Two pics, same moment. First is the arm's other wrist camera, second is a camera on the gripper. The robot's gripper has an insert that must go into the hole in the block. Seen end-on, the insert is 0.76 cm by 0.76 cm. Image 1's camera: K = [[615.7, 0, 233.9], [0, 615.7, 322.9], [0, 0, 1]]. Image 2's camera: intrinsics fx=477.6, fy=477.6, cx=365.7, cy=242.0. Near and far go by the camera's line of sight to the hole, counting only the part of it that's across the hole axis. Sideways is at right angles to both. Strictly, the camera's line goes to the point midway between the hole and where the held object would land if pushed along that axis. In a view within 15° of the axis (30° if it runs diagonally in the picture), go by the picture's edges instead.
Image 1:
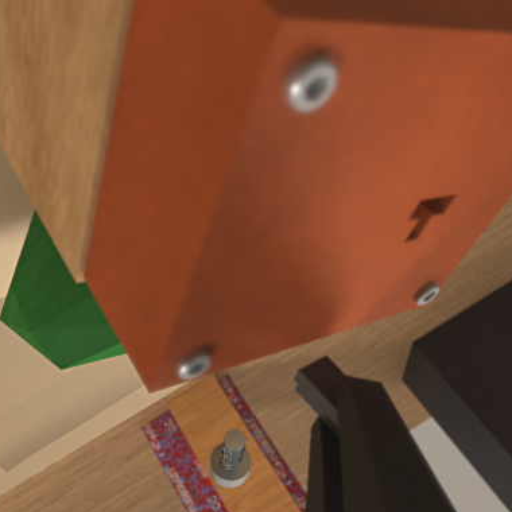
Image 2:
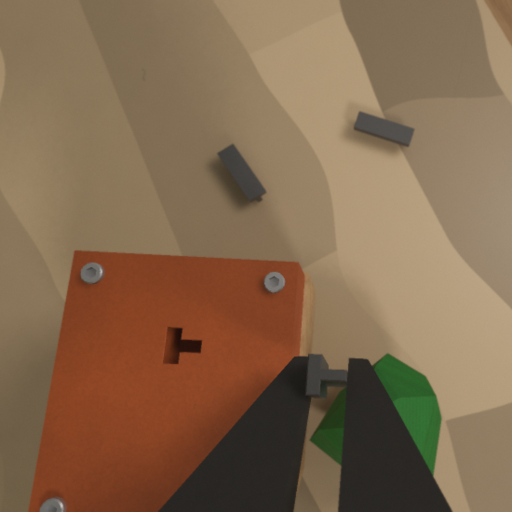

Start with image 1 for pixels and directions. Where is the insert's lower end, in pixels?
(304, 374)
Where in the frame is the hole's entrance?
(424, 219)
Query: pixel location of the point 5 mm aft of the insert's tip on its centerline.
(322, 393)
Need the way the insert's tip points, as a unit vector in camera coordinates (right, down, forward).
[-0.62, -0.67, 0.41]
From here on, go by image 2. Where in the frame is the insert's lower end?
(332, 382)
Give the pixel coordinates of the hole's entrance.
(182, 346)
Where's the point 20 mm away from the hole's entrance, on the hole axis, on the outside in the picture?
(150, 346)
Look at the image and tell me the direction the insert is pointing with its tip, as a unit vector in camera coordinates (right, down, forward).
[-0.02, 0.33, 0.94]
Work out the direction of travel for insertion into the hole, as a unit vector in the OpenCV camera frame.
[-0.06, 0.21, 0.98]
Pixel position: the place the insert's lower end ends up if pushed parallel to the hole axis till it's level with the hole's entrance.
(332, 381)
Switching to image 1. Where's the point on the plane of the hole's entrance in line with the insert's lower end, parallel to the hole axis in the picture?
(302, 371)
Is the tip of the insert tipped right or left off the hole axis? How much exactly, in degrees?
left, 6°
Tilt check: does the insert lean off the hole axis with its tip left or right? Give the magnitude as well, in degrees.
left, 6°
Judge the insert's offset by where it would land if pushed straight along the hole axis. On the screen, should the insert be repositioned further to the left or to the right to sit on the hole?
It should be repositioned further to the right.
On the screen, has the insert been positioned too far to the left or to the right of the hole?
It has been positioned too far to the left.
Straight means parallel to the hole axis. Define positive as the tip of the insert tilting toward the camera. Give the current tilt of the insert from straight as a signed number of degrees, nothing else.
4
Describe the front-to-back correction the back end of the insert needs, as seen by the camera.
Leaning toward the camera
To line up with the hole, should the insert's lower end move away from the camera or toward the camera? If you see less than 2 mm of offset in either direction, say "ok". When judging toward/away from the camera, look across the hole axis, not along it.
toward
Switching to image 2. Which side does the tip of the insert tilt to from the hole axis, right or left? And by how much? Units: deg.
right, 2°
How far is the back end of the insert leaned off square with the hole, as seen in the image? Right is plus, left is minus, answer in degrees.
-2°
